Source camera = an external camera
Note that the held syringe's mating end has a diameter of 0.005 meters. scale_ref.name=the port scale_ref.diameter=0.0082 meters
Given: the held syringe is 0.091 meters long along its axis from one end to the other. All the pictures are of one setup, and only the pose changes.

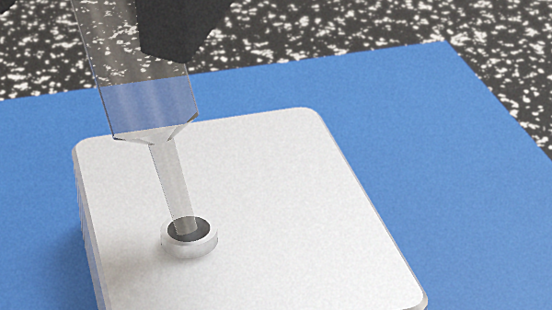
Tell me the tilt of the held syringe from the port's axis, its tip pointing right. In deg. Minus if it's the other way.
+12
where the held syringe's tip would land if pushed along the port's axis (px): x=187, y=234
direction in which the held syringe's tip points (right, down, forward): [0.25, 0.94, 0.22]

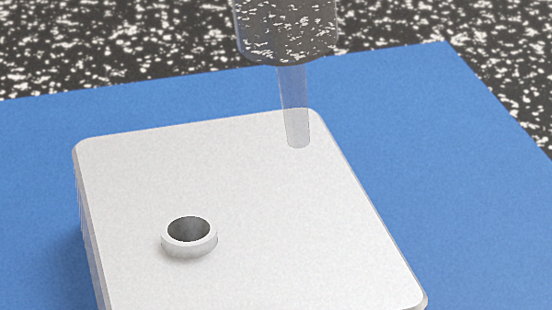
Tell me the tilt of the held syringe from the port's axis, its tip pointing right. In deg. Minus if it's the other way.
+5
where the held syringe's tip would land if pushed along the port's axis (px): x=298, y=254
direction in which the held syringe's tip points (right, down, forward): [0.08, 0.80, 0.60]

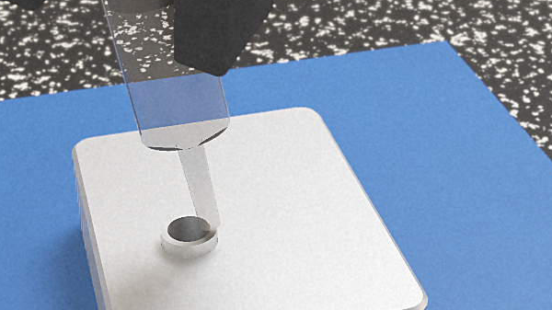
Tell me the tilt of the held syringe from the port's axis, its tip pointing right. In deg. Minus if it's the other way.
+10
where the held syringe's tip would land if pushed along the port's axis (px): x=210, y=231
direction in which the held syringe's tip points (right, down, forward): [0.17, 0.87, 0.46]

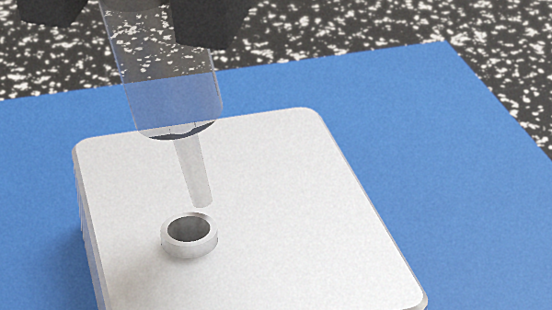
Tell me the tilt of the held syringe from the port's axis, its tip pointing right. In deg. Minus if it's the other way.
+10
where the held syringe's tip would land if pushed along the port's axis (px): x=203, y=210
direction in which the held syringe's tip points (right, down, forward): [0.15, 0.80, 0.58]

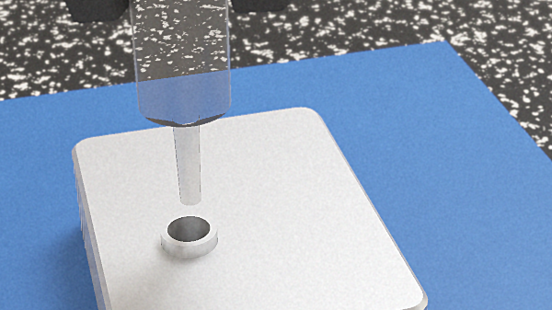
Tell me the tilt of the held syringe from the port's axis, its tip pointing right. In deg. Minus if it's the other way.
0
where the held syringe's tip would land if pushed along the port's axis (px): x=192, y=227
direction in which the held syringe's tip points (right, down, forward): [-0.01, 0.85, 0.53]

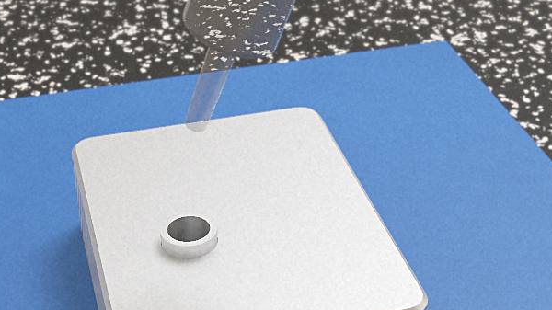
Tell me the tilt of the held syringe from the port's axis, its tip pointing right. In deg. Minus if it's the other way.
-19
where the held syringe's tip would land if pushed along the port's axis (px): x=201, y=235
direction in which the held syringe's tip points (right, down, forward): [-0.34, 0.76, 0.56]
